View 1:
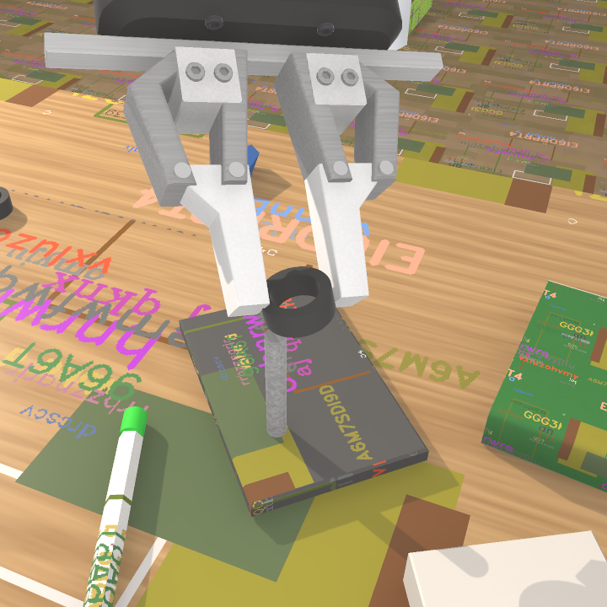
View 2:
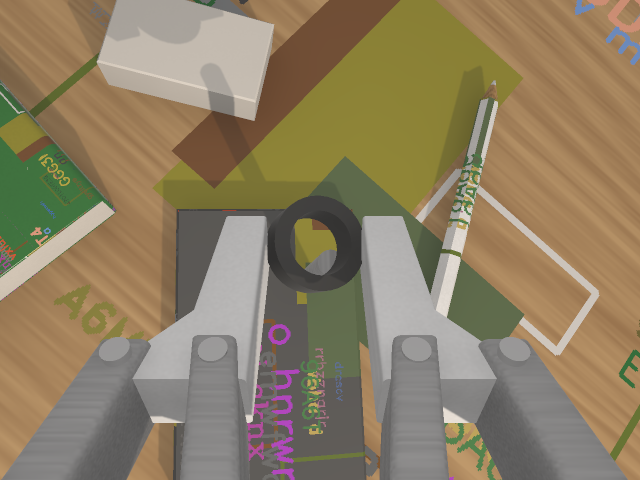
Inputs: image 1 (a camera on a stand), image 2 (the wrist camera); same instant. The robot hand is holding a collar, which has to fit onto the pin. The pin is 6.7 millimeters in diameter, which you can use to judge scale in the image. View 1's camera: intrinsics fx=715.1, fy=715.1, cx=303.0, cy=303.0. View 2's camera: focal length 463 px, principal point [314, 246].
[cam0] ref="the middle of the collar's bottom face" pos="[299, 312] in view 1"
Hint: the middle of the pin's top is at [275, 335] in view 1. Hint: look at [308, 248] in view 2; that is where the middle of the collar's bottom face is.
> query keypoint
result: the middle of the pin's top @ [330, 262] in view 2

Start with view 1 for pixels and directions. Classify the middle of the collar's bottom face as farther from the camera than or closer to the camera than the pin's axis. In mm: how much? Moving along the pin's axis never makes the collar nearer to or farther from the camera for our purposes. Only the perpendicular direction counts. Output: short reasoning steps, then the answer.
View 1: leading end at [299, 312], pin at [275, 335]
View 2: leading end at [308, 248], pin at [330, 262]
Let g be the gap along the axis, d the offset away from view 1's camera, and s the offset to the right in view 1
s ≈ 7.3 mm
In view 1 it looks 6.5 mm out along the axis: 0.74 g + 0.68 d - 0.02 s = 6.5
In view 2 it looks -2.3 mm out along the axis: 0.23 g - 0.79 d - 0.57 s = -2.3
Solving: g = 8.8 mm, d = 0.2 mm
Answer: 0.2 mm farther
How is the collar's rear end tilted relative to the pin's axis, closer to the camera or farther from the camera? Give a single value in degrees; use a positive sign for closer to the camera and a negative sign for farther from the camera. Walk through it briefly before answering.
If it were straight, the collar would be seen about 49° from end-on
It's seen about 47° from end-on
Its rear end leans 49 - 47 = 2° closer to the camera, so its leading end points farther from the camera
Answer: 2
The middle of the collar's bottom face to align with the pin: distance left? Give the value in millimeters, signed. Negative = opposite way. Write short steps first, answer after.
Leading end at [299, 312], pin at [275, 335]
Gap along the axis ≈ 8.8 mm
Pushed straight on, it lands at [299, 334]
Its miss has a component of 24.4 px right
Scale that way ≈ 3.36 px/mm
Offset = 24.4 / 3.36 = 7.3 mm
Answer: 7.3
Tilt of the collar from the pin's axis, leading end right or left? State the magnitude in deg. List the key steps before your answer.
Leading end at [299, 312]
10 mm back along its center line: [293, 286]
If it were straight, that would be at [300, 285]
The difference has a component of 6.7 px left
At about 3.56 px/mm, that's 6.7 / 3.56 = 1.9 mm
Its rear end leans asin(1.9 / 10) = 11° that way, so its leading end points right
Answer: 11° right
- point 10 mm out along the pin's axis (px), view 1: [274, 309]
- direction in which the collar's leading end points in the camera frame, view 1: [0.18, 0.72, 0.67]
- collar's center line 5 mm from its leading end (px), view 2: [316, 245]
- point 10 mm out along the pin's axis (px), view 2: [338, 256]
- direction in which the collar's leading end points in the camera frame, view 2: [-0.34, 0.15, 0.93]
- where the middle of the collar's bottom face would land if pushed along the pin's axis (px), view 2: [303, 254]
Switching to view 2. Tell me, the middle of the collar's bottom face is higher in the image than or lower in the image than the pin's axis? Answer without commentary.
higher
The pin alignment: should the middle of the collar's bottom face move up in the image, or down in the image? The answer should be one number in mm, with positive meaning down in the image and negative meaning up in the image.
2.0
